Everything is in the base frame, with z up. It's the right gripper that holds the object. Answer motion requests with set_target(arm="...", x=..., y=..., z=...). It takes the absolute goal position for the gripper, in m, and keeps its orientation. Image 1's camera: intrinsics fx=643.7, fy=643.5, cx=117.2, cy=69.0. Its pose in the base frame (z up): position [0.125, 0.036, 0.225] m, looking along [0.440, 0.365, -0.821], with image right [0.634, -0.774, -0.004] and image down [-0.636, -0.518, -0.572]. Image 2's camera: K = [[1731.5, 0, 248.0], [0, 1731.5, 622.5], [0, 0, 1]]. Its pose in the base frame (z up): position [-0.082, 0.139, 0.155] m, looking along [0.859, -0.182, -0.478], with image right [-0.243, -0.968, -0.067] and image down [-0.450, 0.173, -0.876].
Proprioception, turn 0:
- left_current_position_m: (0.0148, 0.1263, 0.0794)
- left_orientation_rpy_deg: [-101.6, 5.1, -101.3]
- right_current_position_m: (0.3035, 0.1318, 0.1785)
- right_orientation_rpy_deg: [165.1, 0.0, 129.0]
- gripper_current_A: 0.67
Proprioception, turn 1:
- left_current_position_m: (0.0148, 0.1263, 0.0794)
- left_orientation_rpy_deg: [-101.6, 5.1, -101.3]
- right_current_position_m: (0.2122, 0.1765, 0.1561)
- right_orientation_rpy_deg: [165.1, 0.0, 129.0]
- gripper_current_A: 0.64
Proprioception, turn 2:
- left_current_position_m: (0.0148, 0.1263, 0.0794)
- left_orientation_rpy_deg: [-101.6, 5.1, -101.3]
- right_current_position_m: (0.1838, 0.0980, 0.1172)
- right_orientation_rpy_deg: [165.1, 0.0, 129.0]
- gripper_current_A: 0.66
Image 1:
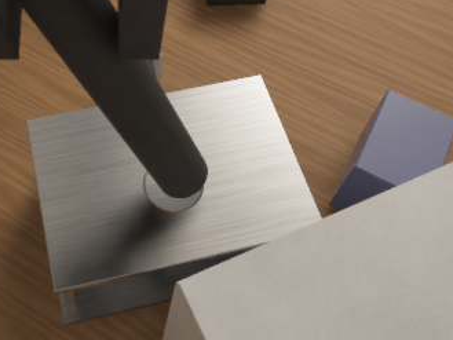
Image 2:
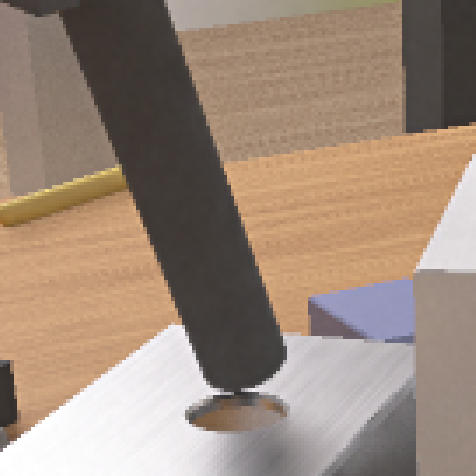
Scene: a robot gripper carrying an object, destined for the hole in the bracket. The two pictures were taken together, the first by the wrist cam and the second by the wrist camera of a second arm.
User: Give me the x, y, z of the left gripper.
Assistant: (0.0148, 0.1263, 0.0794)

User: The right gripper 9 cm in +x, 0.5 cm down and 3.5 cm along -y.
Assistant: set_target(arm="right", x=0.2738, y=0.0630, z=0.1122)
